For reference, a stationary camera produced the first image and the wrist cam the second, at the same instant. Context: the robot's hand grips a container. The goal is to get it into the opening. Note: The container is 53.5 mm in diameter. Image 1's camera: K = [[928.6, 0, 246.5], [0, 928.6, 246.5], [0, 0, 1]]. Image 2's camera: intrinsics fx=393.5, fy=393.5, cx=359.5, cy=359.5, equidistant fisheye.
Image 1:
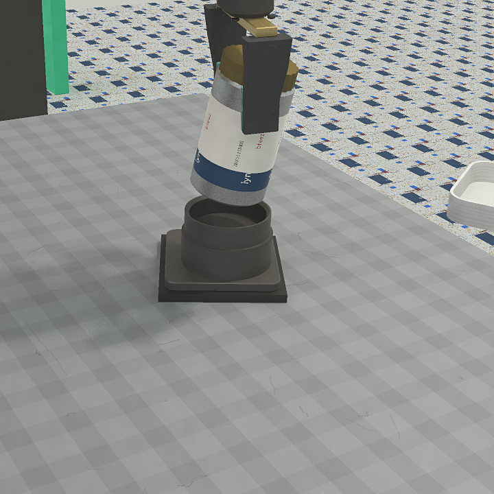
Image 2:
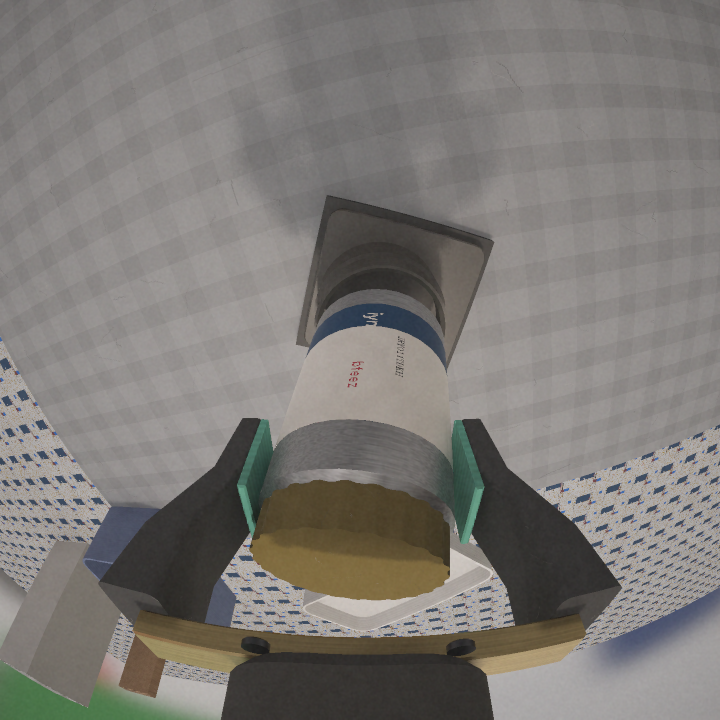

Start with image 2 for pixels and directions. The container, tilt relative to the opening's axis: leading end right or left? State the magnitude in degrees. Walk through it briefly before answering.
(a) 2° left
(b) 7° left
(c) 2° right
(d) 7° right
Leading end at (379, 343)
50 mm back along its center line: (367, 436)
If it were straight, that would be at (384, 416)
The difference has a component of 19.6 px left
At about 3.2 px/mm, that's 19.6 / 3.2 = 6.1 mm
Its back end leans asin(6.1 / 50) = 7° that way, so its leading end points right
=> d
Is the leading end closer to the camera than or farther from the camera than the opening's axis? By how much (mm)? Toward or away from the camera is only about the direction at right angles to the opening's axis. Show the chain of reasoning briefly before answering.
Image 2: leading end at (379, 343), opening at (381, 330)
Image 1: leading end at (226, 188), opening at (228, 209)
Let g be the gap along the axis, d the offset away from image 2's camera, and s the offset to the right in image 2
s ≈ -1.3 mm
In image 2 it looks 5.2 mm out along the axis: 0.42 g + 0.91 d + 0.01 s = 5.2
In image 1 it looks 14.5 mm out along the axis: 0.91 g + 0.16 d + 0.38 s = 14.5
Solving: g = 16.8 mm, d = -2.0 mm
=> Closer, 2.0 mm
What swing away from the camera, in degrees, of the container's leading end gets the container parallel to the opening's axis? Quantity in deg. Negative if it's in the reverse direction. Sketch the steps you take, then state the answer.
If it were straight, the container would be seen about 27° from end-on
It's seen about 37° from end-on
Its back end leans 37 - 27 = 10° farther from the camera, so its leading end points closer to the camera
=> 10
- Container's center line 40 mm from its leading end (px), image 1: (240, 137)
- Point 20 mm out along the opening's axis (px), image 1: (229, 183)
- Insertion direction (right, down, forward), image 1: [-0.04, 0.89, 0.45]
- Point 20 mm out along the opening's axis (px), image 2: (383, 351)
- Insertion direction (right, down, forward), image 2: [0.01, -0.48, 0.88]
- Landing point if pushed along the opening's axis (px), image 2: (378, 326)
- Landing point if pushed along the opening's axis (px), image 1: (226, 210)
